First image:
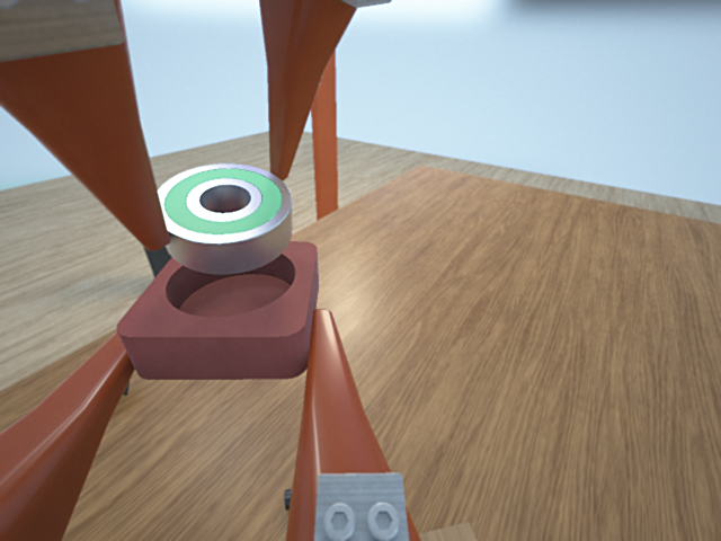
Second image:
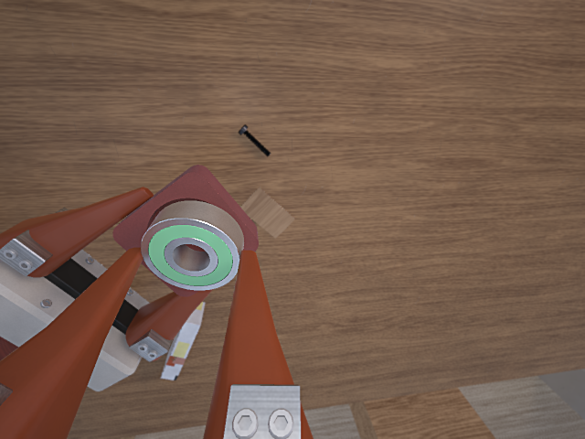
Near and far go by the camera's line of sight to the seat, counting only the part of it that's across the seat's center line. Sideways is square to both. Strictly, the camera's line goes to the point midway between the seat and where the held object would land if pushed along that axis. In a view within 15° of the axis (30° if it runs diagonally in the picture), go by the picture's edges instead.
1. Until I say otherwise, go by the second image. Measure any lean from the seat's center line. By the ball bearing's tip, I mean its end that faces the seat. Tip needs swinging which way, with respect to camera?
Away from the camera.
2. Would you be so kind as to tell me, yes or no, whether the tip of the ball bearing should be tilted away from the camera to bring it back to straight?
Yes
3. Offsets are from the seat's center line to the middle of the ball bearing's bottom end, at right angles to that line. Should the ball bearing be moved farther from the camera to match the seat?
Yes
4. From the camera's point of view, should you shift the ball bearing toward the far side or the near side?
The far side
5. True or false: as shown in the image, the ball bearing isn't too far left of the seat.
True
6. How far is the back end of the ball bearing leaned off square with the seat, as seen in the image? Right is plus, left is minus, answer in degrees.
-2°
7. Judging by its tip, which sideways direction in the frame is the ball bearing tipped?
Right
